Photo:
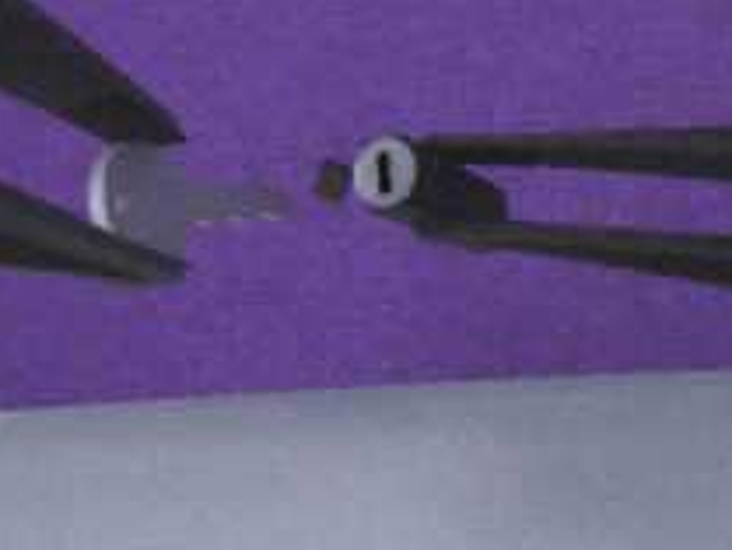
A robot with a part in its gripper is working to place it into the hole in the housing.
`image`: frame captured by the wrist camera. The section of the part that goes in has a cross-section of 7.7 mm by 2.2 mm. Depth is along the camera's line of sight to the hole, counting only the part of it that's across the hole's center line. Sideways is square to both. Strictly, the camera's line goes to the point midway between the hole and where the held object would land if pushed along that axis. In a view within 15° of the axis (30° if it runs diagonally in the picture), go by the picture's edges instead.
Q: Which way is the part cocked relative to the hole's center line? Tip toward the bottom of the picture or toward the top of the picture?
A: up
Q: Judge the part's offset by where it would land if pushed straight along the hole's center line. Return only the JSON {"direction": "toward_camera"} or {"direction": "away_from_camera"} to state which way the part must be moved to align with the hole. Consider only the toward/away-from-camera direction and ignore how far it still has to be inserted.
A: {"direction": "toward_camera"}
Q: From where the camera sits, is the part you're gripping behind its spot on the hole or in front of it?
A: Behind
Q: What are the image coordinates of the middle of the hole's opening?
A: (384, 172)
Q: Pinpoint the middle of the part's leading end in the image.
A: (287, 207)
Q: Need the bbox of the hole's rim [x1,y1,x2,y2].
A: [376, 150, 392, 194]
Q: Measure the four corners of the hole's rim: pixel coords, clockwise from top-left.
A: (376, 153), (389, 150), (392, 192), (379, 194)
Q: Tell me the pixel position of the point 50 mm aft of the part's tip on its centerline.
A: (110, 204)
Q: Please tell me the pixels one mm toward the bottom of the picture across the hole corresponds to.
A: 5.1
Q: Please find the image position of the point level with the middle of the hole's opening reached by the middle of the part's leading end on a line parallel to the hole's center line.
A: (298, 210)
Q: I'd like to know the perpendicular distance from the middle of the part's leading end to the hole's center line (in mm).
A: 20.8 mm
